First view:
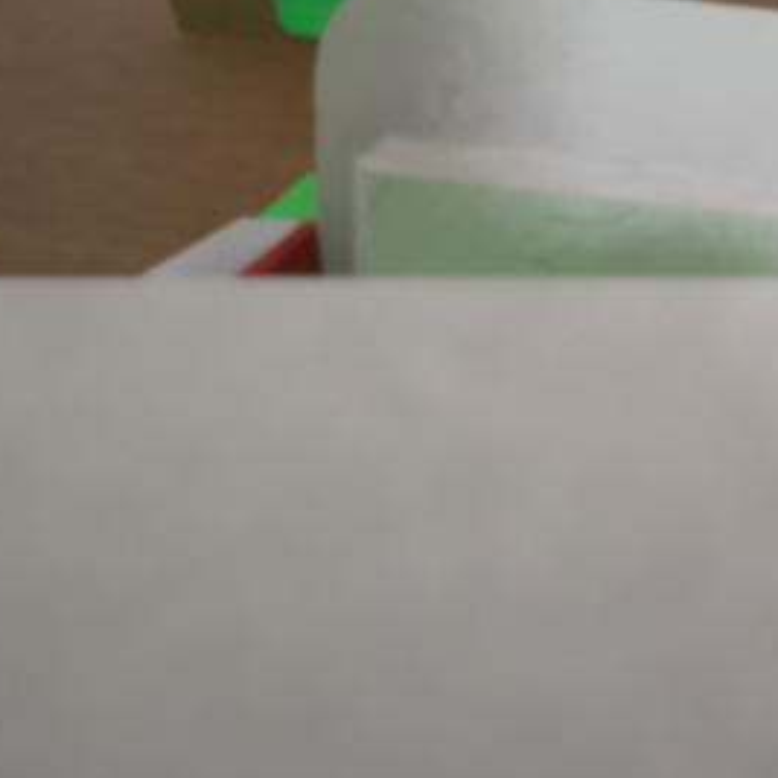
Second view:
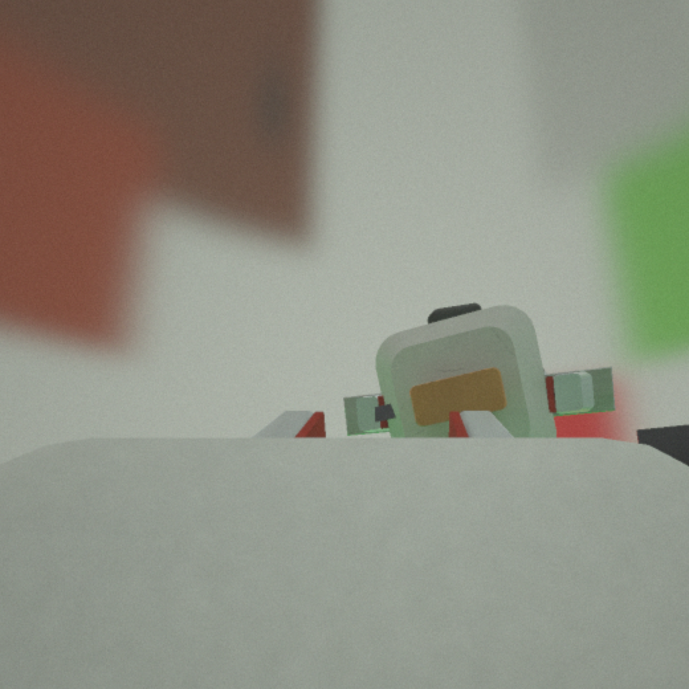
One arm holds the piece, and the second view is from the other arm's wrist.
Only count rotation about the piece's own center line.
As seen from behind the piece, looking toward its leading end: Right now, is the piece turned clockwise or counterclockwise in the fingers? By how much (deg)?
clockwise, 6.5 degrees

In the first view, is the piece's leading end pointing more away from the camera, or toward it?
away

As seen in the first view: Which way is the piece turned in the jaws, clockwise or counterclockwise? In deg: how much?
clockwise, 6.5 degrees

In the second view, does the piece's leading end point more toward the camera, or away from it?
toward
